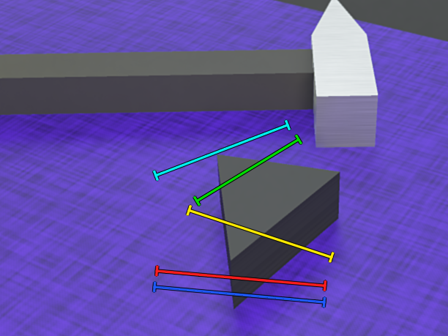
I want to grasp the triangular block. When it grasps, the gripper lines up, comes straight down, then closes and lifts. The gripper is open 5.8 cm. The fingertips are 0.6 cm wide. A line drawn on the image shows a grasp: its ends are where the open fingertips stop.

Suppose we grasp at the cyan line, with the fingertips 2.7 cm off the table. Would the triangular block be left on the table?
Yes.
